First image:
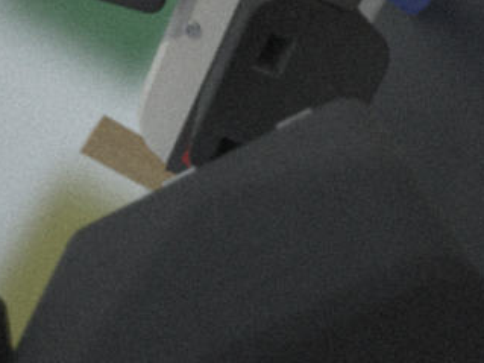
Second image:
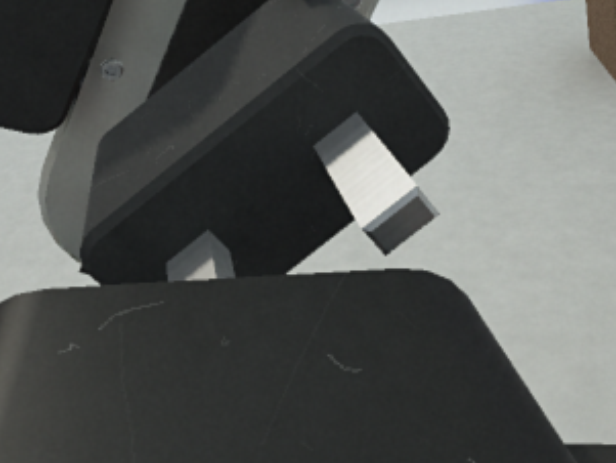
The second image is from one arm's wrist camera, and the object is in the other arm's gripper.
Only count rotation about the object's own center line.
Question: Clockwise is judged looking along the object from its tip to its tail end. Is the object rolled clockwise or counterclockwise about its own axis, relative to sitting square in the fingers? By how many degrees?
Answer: 29.2° clockwise
